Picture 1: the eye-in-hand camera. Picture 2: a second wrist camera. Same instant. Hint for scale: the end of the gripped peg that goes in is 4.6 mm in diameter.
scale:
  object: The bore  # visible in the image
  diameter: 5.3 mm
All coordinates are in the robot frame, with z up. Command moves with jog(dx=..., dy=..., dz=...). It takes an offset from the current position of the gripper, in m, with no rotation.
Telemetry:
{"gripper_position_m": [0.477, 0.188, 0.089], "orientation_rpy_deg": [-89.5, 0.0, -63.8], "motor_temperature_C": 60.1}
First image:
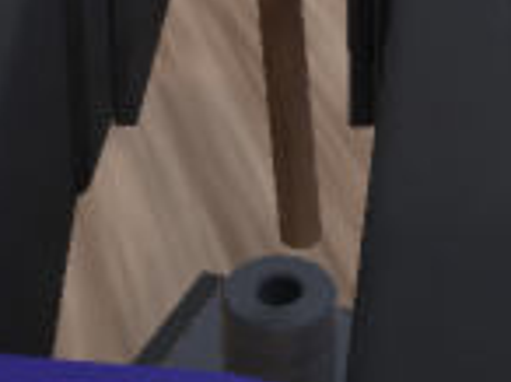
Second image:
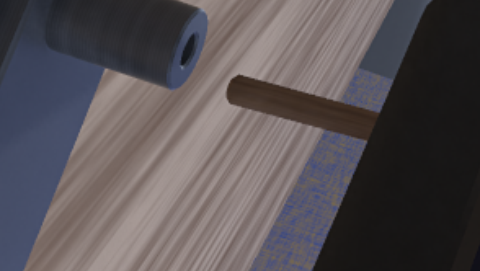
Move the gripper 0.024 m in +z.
jog(dx=0.000, dy=0.000, dz=0.024)

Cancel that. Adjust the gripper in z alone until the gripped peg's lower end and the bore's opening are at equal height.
jog(dx=0.000, dy=0.000, dz=-0.008)

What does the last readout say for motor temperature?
60.1 C
